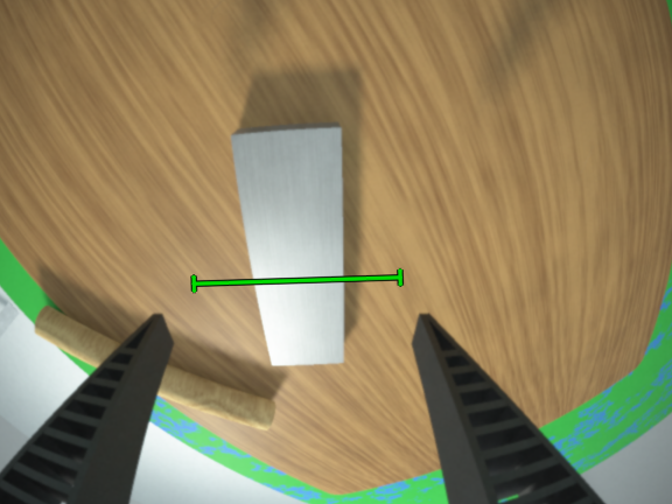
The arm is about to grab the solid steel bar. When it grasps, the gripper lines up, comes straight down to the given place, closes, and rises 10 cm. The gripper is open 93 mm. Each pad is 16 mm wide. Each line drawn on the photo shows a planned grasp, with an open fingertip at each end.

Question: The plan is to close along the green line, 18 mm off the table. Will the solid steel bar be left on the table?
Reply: Yes.
